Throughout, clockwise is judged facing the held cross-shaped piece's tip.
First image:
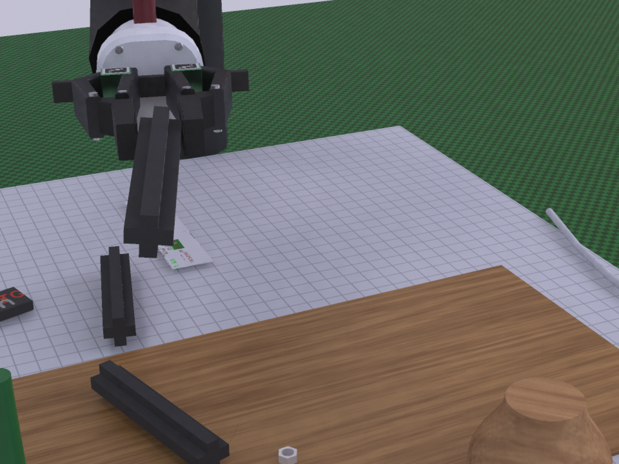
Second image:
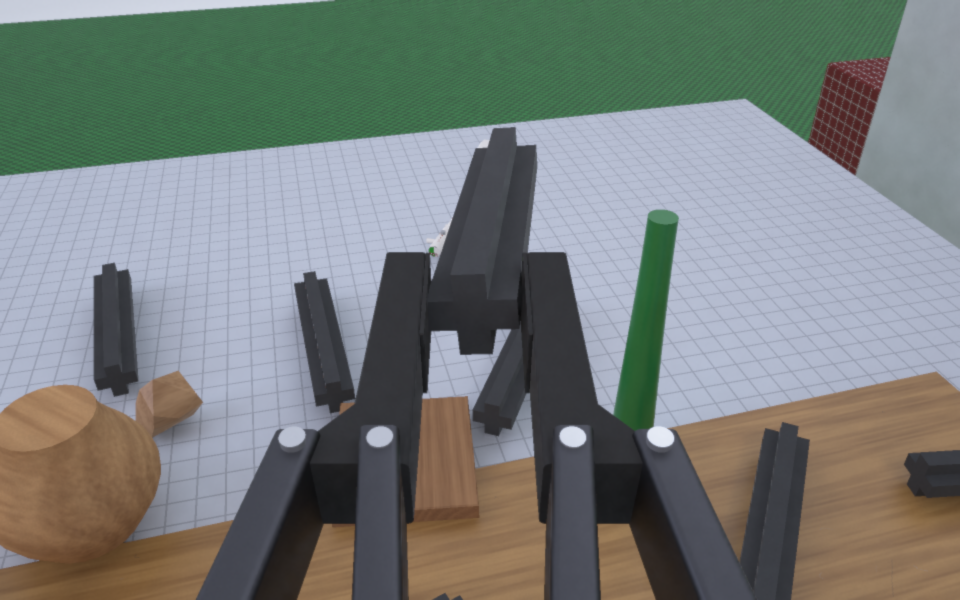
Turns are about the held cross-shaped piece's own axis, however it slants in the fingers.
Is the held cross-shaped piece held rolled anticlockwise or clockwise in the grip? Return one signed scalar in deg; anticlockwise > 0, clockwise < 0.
-5.4

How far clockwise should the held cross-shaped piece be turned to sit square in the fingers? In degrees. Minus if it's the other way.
-5.4
